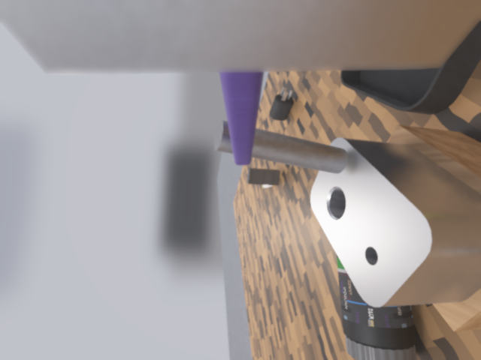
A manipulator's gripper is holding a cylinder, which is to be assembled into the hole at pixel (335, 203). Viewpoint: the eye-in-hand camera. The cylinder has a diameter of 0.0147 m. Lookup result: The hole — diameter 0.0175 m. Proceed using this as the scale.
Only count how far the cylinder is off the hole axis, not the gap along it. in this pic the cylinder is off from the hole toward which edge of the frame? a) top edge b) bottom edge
a

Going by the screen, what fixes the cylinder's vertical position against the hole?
Bring it lower

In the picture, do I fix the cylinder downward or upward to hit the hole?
Fix it downward in the picture.

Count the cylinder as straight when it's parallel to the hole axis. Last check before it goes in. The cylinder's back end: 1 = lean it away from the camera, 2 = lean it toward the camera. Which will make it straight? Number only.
1

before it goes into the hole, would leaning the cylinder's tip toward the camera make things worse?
no

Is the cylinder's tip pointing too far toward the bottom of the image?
Yes

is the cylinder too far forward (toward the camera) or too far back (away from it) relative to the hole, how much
too far forward, 6.2 mm

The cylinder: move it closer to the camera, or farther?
Farther
